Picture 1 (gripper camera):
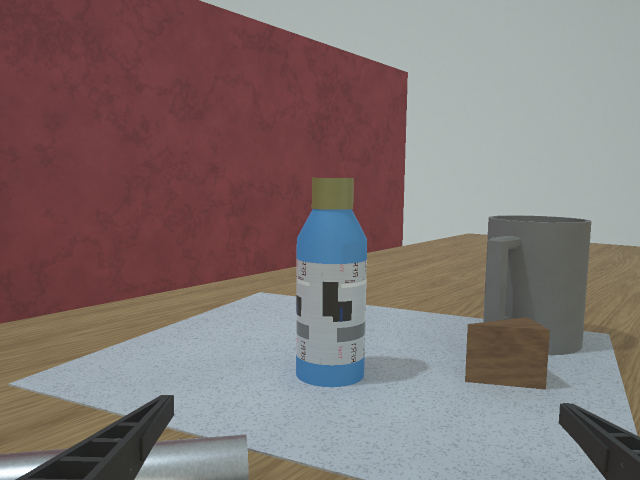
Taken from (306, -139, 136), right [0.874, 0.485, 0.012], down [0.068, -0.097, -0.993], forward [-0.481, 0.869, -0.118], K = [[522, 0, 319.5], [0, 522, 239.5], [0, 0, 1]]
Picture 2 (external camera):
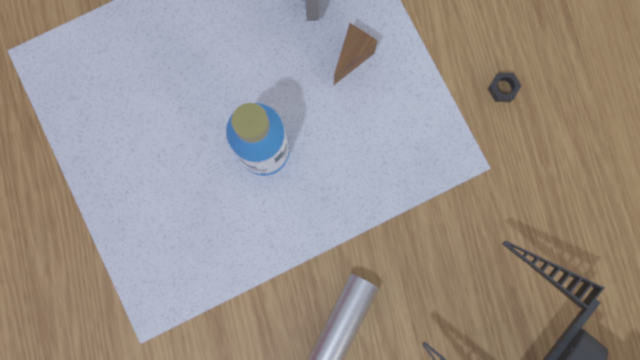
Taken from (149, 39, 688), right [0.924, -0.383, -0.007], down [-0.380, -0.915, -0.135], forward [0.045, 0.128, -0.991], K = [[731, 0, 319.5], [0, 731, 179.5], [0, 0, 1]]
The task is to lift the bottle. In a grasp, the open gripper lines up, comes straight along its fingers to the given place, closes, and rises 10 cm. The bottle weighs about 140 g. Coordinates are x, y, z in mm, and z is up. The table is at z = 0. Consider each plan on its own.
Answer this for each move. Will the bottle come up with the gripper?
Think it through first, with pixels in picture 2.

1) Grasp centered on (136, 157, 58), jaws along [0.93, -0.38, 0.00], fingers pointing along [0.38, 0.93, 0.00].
Open fingertips: (199, 160) and (318, 159)
Their height above the table: 58 mm
Way in: clear.
The fingers overlap it by 6 mm from their tips.
They meet a corner or a slope.
That's too steep for friction to hold.
Answer: No

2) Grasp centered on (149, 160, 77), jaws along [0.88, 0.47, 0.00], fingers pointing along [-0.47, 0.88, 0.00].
Open fingertips: (230, 193) and (309, 100)
Their height above the table: 77 mm
Way in: clear.
The fingers overlap it by 9 mm from their tips.
They meet a corner or a slope.
That's too steep for friction to hold.
Answer: No

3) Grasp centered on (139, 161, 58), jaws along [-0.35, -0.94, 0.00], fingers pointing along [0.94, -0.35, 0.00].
Open fingertips: (259, 96) and (262, 213)
Their height above the table: 58 mm
Way in: clear.
The fingers overlap it by 26 mm from their tips.
Width at the pads: 47 mm
Once gripped, the pads press on it head-on.
Weight: about 140 g
Center of mass: (258, 139)
The pads can hold that.
Answer: Yes

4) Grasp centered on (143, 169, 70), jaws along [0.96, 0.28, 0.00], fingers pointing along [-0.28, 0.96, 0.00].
Open fingertips: (212, 178) and (307, 103)
Their height above the table: 70 mm
Way in: clear.
The fingers overlap it by 19 mm from their tips.
Width at the pads: 46 mm
Once gripped, the pads press on it about 10° from head-on.
Weight: about 140 g
Center of mass: (258, 139)
The pads can hold that.
Answer: Yes

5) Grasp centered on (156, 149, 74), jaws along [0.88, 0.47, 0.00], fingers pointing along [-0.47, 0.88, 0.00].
Open fingertips: (243, 202) and (322, 109)
Their height above the table: 74 mm
Way in: clear.
Between the pads: nothing. They close 4 mm short of it.
Answer: No
